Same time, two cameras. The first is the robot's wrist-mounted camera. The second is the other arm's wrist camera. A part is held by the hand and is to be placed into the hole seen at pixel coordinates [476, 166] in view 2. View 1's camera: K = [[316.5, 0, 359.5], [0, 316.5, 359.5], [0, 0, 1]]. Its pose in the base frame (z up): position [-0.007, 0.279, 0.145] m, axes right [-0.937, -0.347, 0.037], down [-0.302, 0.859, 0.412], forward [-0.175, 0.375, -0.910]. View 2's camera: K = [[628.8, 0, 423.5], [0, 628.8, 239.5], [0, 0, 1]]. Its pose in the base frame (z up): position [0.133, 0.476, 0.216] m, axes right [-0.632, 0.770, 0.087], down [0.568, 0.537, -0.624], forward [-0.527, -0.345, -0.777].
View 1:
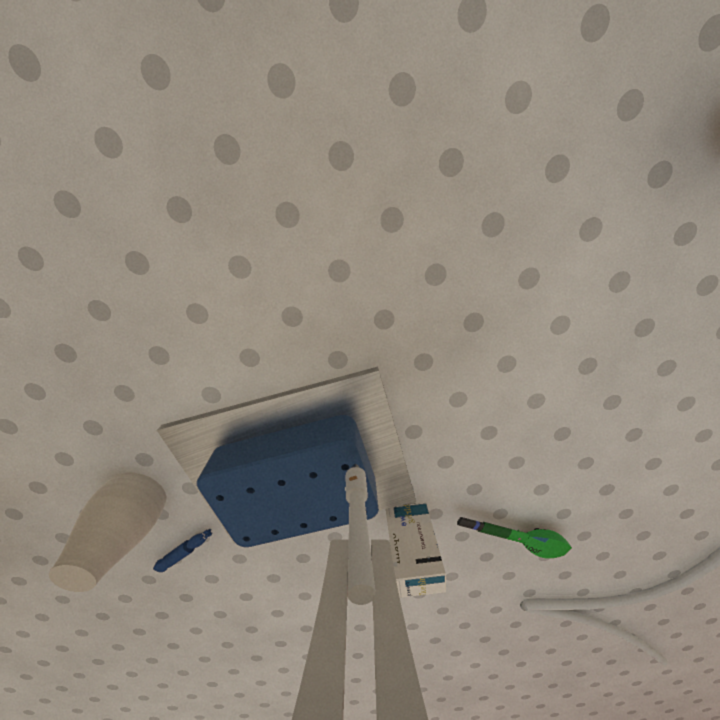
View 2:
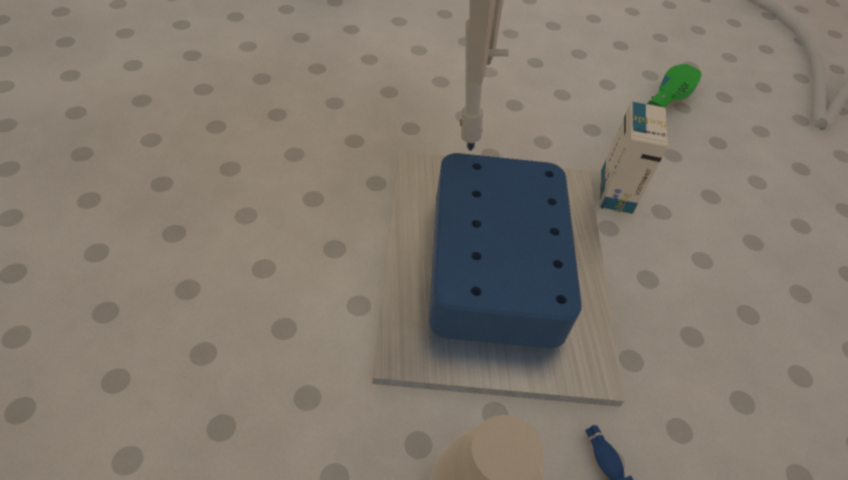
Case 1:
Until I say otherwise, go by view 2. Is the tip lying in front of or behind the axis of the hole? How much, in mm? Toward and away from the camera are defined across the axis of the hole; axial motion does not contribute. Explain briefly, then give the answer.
View 2: tip at (470, 149), hole at (476, 166)
View 1: tip at (355, 465), hole at (345, 467)
Let g be the gap along the axis, d the offset away from view 2's camera, and s the offset to the right in view 2
s ≈ -4.2 mm
In view 2 it looks 6.5 mm out along the axis: 0.72 g + 0.69 d + 0.01 s = 6.5
In view 1 it looks 4.6 mm across the axis (right is positive): 0.99 d + 0.17 s = 4.6
Solving: g = 3.9 mm, d = 5.4 mm
=> Behind, 5.4 mm
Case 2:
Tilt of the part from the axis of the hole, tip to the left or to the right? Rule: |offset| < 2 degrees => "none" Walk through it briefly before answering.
Tip at (470, 149)
30 mm back along its center line: (473, 91)
If it were straight, that would be at (481, 93)
The difference has a component of 8.3 px to the left
At about 2.52 px/mm, that's 8.3 / 2.52 = 3.3 mm
Its rear end leans asin(3.3 / 30) = 6° that way, so its tip points to the right
=> Right
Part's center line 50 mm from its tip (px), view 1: (360, 564)
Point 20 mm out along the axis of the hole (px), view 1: (344, 501)
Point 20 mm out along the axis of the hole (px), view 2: (484, 131)
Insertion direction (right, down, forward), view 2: [-0.09, 0.62, 0.78]
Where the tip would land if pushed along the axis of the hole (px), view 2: (469, 156)
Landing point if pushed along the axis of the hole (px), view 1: (354, 459)
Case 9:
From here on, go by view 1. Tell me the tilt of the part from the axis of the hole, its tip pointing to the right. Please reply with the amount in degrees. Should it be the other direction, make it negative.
-1
